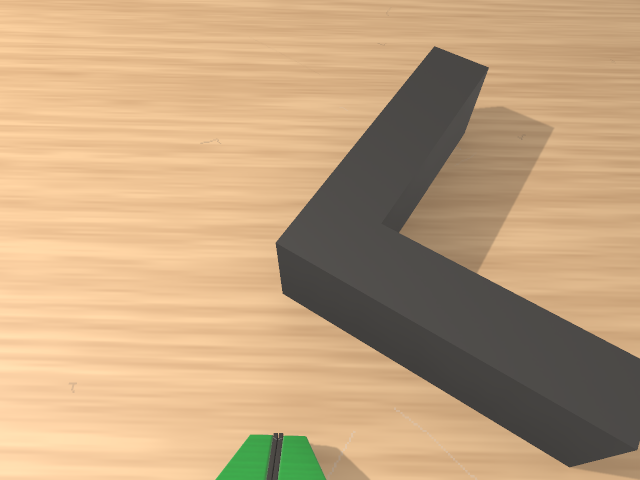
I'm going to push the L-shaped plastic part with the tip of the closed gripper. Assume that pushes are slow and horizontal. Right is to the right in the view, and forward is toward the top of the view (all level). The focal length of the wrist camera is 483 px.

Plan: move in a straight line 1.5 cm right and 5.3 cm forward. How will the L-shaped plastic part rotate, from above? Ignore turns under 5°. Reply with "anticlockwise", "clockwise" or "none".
clockwise

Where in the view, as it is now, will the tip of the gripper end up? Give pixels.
(333, 262)

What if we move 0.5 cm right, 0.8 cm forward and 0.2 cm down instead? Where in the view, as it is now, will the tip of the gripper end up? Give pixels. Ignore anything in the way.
(298, 413)

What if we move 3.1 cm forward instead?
(283, 327)

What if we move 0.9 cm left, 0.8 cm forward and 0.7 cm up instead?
(243, 407)
